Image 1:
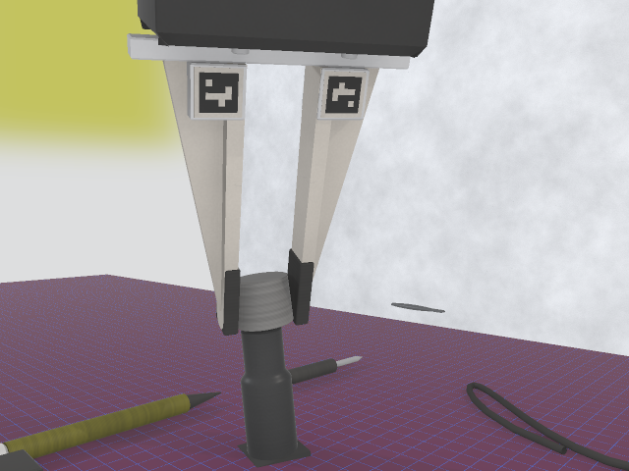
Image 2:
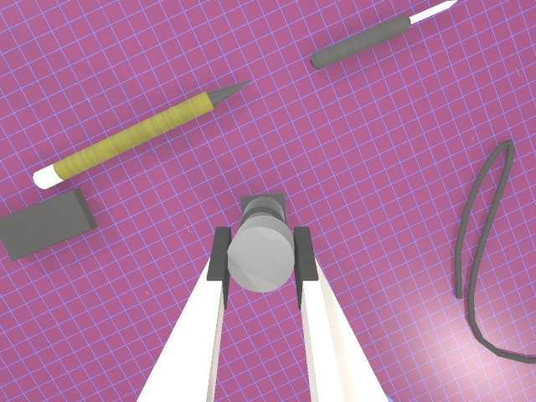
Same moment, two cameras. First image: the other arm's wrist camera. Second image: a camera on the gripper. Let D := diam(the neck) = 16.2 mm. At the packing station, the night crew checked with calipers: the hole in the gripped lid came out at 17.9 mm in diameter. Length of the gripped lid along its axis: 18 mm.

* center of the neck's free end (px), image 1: [261, 328]
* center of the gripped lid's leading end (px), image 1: [265, 322]
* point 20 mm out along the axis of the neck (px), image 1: [256, 278]
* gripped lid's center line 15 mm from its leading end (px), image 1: [260, 285]
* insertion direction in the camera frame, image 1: [0.09, 0.99, 0.08]
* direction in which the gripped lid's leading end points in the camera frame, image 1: [0.12, 0.99, 0.12]
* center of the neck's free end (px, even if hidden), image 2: [260, 240]
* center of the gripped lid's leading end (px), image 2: [264, 244]
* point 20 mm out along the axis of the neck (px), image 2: [258, 256]
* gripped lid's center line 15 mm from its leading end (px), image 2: [261, 257]
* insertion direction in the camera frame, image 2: [0.03, -0.14, 0.99]
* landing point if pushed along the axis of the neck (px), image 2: [264, 243]
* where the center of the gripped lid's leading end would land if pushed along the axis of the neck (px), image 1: [265, 328]
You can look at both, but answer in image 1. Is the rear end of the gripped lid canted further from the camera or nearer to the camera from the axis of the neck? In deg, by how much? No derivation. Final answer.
nearer, 2°
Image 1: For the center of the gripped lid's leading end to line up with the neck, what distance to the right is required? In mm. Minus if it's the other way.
-1.8
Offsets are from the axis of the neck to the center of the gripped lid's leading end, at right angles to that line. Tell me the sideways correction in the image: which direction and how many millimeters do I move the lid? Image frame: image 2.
Left, 1.6 mm
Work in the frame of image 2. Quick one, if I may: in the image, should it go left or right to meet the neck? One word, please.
left
